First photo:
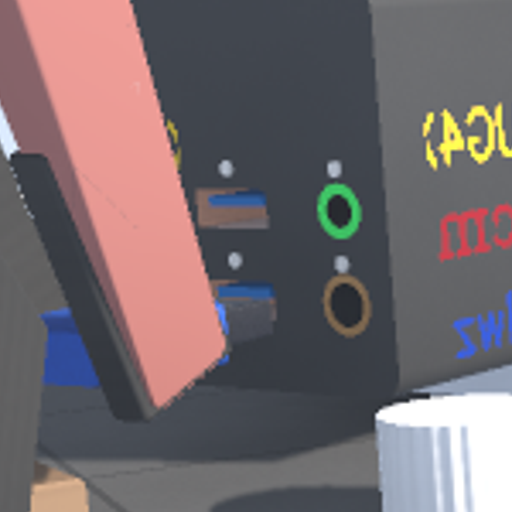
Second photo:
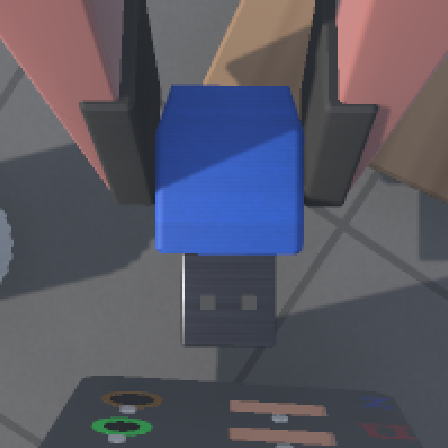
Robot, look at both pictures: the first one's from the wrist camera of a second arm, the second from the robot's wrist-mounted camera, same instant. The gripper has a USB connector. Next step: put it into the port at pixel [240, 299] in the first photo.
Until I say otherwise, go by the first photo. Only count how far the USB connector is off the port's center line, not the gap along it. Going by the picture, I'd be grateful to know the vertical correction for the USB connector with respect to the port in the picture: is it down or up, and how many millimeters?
Up, 1.9 mm
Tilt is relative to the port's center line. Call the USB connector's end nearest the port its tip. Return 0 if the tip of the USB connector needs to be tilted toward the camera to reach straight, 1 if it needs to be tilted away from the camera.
0
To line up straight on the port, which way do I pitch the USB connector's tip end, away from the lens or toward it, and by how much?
Toward the lens, 3°
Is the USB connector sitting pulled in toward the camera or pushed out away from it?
Pulled in toward the camera, 6.7 mm.
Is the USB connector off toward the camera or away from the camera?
toward the camera
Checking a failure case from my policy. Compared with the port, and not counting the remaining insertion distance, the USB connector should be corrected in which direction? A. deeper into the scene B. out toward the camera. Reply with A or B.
A
